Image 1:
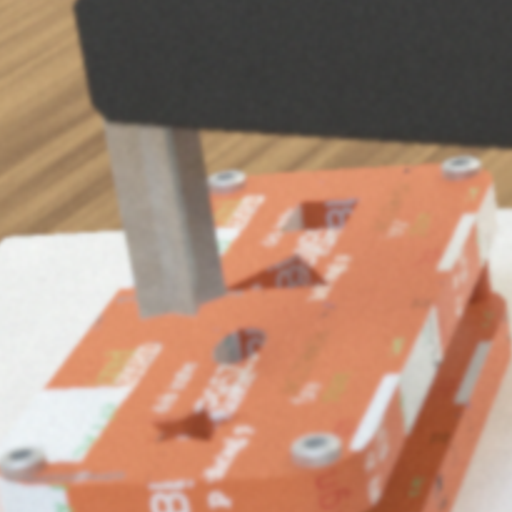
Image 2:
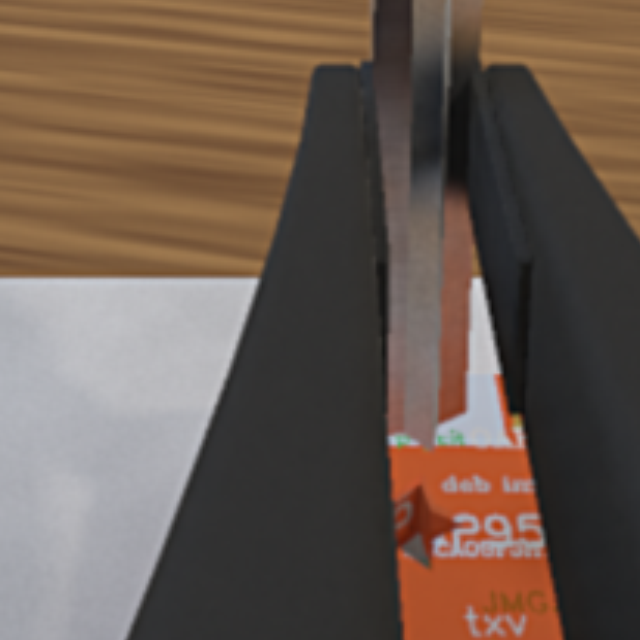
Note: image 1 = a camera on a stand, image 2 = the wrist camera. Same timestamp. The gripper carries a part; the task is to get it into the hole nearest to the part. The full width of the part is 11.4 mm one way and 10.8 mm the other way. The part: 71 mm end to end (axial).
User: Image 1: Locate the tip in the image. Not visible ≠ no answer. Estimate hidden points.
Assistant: (178, 303)

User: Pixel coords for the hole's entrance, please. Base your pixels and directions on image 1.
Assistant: (190, 423)

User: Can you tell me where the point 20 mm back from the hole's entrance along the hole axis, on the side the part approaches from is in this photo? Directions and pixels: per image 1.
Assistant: (162, 270)

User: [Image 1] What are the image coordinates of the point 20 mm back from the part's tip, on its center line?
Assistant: (150, 143)

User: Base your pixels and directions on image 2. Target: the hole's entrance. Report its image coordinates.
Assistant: (407, 521)

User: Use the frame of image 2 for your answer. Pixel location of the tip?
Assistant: (411, 412)

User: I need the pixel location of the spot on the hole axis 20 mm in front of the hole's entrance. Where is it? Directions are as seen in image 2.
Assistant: (411, 372)

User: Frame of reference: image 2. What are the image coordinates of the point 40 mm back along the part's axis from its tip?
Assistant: (419, 80)

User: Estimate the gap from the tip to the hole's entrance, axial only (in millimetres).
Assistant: 15.7 mm

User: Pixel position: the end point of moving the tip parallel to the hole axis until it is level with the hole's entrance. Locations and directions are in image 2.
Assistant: (408, 530)

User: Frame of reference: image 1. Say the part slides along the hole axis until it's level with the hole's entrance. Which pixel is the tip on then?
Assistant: (200, 423)

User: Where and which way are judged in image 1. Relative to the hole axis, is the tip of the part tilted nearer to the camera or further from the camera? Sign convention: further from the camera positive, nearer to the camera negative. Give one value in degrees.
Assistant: 0

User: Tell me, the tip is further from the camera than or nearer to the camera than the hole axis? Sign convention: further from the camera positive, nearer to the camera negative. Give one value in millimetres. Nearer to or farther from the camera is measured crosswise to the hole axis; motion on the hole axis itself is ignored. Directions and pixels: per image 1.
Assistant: -0.4

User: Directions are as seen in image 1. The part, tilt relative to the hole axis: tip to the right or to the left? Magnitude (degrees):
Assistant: 0°
